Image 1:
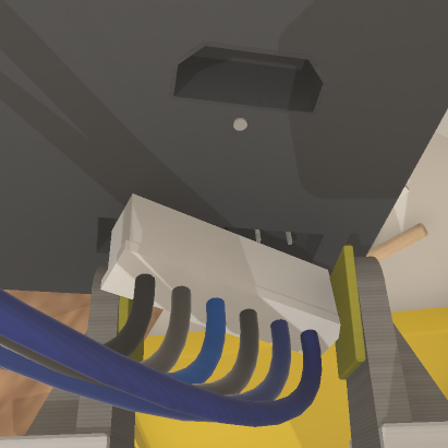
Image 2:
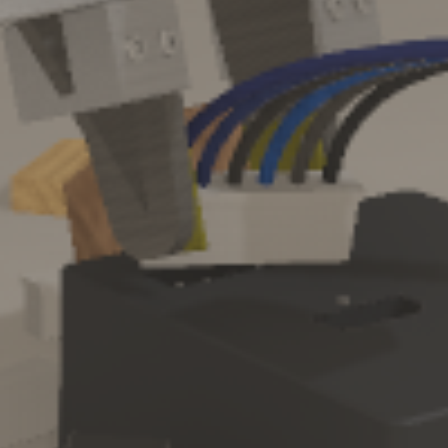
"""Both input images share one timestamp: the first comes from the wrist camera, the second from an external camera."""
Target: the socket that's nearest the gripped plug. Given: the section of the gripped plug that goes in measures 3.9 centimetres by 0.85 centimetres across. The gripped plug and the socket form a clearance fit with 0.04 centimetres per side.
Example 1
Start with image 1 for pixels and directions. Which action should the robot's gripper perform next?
Swing the gripped plug's tail end 8° away from the camera, pivoting on its leading end. Turn it 20° counterclockwise, as seen from its tail end. Shift the gripped plug 0.25 cm left. Then slide it straight in.
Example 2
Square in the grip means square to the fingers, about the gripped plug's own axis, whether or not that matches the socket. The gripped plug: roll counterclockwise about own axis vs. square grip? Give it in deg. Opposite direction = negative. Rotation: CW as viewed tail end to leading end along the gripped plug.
-31
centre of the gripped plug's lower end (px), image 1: (225,249)
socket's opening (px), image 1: (210,243)
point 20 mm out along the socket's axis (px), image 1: (216,340)
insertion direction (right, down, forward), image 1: [-0.07, -0.75, 0.65]
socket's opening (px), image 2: (246,261)
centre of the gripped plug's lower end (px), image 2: (238,255)
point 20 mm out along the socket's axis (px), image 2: (251,154)
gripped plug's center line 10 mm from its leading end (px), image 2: (245,204)
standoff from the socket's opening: 0.17 cm
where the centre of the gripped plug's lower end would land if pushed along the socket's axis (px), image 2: (238,264)
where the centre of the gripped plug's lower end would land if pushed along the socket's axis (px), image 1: (224,242)
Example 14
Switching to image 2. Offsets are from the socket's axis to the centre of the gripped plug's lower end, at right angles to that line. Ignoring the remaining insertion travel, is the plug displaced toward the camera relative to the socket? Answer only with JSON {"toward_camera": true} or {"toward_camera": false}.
{"toward_camera": true}
